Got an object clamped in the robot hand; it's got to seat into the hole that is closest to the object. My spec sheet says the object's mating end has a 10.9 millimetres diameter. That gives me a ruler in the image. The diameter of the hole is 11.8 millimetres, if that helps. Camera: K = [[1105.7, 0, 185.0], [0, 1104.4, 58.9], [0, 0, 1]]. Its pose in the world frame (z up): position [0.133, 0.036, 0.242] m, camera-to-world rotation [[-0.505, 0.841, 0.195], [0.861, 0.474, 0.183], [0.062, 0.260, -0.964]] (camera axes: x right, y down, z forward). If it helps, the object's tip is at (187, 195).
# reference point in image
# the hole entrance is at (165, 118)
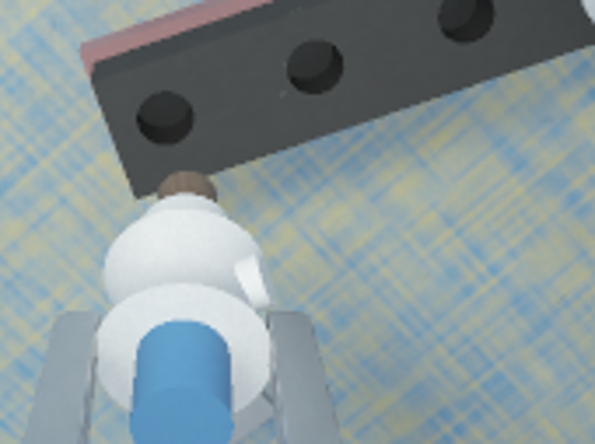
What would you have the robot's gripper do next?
Swing the object's tail end 6 degrees right and 10 degrees to the near side, pivoting on its tip. Shift the object 1.9 mm left and 5.3 mm to the near side. Then guide it straight in.
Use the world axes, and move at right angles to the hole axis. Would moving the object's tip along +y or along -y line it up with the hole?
-y
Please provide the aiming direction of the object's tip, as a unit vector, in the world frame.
[-0.20, -0.03, -0.98]
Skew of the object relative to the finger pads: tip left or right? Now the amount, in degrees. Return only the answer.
Right, 1 degree
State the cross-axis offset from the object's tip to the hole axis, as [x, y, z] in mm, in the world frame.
[-2.9, -4.8, 0.0]
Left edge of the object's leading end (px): (159, 198)
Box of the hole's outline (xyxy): [137, 91, 194, 145]
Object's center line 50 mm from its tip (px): (182, 389)
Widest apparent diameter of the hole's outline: 57 px
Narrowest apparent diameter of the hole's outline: 54 px
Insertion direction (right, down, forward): [-0.06, -0.26, 0.96]
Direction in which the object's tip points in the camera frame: [0.02, -0.44, 0.90]
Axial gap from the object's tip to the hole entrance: 29.9 mm
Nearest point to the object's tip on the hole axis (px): (172, 170)
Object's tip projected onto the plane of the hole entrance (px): (178, 140)
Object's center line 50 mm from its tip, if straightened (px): (210, 332)
